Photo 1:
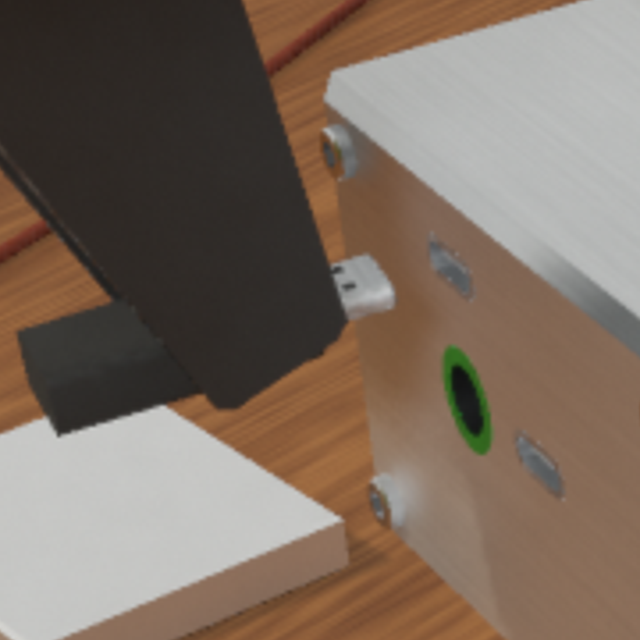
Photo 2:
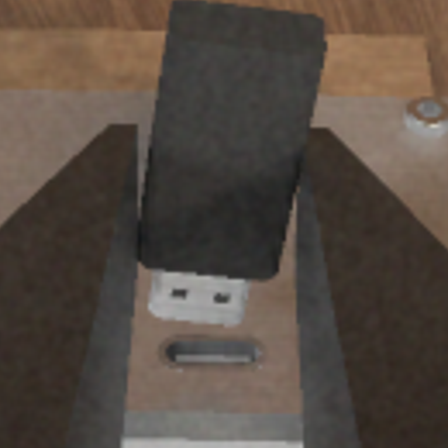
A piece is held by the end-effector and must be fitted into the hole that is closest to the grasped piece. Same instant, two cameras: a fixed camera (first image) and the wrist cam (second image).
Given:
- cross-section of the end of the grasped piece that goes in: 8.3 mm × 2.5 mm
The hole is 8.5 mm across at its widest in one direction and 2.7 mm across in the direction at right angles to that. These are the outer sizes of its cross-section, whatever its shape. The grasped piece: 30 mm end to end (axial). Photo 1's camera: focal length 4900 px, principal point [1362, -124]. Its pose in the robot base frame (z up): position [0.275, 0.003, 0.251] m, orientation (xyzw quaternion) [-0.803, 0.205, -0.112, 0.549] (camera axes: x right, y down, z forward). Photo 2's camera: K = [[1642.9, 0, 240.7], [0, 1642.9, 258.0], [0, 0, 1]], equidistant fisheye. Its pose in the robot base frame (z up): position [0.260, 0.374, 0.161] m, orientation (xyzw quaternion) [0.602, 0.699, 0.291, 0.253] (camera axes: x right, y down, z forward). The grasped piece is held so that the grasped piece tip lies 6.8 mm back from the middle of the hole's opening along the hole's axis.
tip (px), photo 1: [382, 279]
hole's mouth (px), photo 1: [450, 267]
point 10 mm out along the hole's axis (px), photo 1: [343, 299]
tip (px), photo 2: [195, 313]
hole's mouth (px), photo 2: [212, 352]
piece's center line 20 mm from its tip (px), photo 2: [228, 133]
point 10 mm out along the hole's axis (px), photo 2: [213, 276]
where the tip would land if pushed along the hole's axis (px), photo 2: [195, 365]
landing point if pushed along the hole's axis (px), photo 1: [455, 257]
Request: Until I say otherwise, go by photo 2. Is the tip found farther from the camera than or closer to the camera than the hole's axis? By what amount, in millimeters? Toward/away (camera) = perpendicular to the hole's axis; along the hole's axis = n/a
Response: 1.5 mm closer
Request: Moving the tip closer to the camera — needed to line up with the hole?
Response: no
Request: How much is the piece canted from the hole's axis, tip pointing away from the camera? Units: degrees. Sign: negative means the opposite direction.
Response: -3
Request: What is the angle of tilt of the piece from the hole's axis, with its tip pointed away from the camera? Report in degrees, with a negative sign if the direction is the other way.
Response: -3
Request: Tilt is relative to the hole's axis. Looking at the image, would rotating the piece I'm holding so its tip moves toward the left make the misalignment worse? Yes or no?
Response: Yes
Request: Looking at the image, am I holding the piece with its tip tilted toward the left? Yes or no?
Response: Yes
